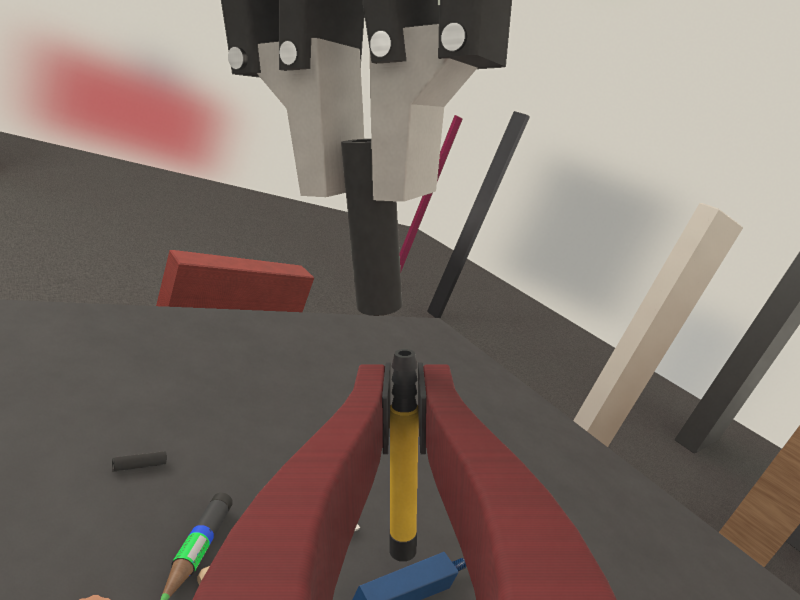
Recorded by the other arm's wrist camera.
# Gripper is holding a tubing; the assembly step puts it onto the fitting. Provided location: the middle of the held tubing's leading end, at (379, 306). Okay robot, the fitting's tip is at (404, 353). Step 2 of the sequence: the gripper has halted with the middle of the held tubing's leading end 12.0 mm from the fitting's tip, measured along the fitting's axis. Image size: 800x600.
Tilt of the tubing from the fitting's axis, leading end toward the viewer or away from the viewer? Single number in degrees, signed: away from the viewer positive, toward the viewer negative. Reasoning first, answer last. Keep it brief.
If it were straight, the tubing would be seen about 71° from end-on
It's seen about 66° from end-on
Its rear end leans 71 - 66 = 5° toward the viewer, so its leading end points away from the viewer
So: 5
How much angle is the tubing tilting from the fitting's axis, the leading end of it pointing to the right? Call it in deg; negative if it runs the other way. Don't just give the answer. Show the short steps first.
Leading end at (379, 306)
30 mm back along its center line: (371, 198)
If it were straight, that would be at (378, 196)
The difference has a component of 7.0 px to the left
At about 3.92 px/mm, that's 7.0 / 3.92 = 1.8 mm
Its rear end leans asin(1.8 / 30) = 3° that way, so its leading end points to the right
So: 3
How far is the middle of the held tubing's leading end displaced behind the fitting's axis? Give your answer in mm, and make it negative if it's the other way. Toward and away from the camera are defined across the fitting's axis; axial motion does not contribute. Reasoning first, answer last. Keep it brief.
Leading end at (379, 306), fitting at (404, 353)
Gap along the axis ≈ 12.0 mm
Pushed straight on, it lands at (380, 346)
Its miss has a component of 6.7 px away from the viewer
Scale that way ≈ 1.49 px/mm
Offset = 6.7 / 1.49 = 4.5 mm
So: 4.5
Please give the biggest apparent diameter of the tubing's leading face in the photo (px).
46 px
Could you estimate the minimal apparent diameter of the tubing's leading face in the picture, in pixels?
18 px
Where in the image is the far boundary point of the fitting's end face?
(404, 348)
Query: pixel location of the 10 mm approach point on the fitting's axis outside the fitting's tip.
(405, 319)
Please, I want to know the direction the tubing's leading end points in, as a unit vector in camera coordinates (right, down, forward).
[0.05, 0.92, 0.38]
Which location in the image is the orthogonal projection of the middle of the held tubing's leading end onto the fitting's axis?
(405, 312)
